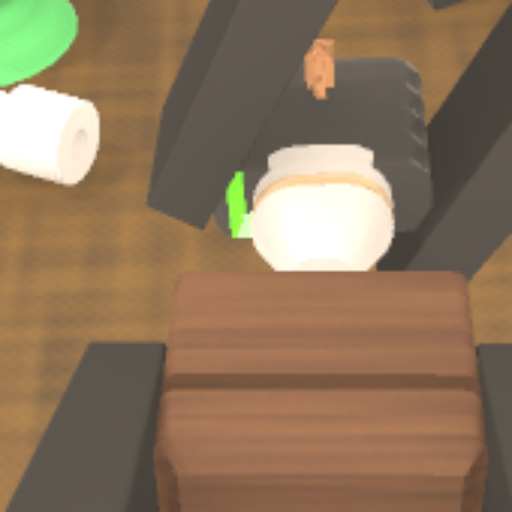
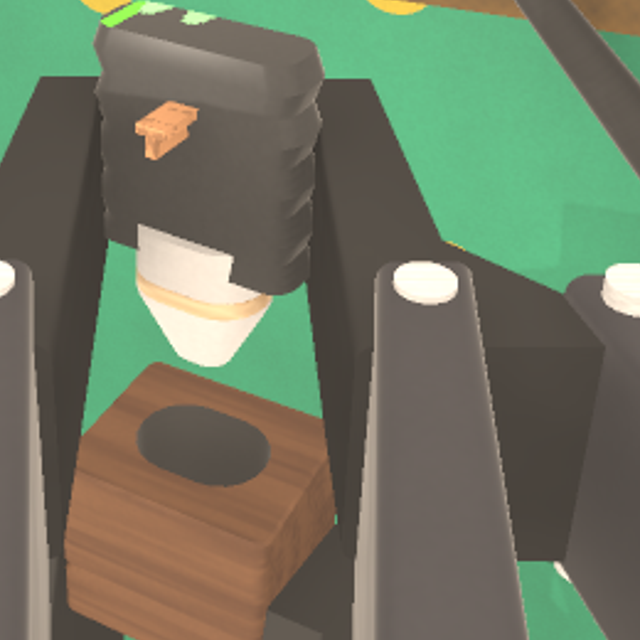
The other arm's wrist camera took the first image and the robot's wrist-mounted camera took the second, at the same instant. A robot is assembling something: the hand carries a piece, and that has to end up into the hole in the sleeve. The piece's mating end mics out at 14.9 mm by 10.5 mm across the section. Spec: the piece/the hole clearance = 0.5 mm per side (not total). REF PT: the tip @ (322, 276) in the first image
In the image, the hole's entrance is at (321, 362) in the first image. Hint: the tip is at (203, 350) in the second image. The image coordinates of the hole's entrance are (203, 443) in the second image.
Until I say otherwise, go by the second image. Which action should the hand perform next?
Turn the piece 3° counterclockwise, as seen from its rear end. Then guide it straight in.
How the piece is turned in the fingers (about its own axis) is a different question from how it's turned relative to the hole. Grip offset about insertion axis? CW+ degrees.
+32°
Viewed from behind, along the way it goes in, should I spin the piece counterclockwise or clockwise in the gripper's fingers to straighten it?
counterclockwise
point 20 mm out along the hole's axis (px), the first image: (321, 238)
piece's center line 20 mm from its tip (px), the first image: (322, 168)
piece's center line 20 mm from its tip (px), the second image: (204, 191)
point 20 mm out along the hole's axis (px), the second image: (204, 298)
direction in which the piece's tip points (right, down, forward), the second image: [-0.01, 0.90, 0.44]
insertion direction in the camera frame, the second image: [-0.01, 0.90, 0.44]
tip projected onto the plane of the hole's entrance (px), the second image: (203, 444)
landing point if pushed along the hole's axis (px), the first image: (321, 361)
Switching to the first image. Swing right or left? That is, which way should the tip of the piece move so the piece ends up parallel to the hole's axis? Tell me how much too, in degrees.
0°
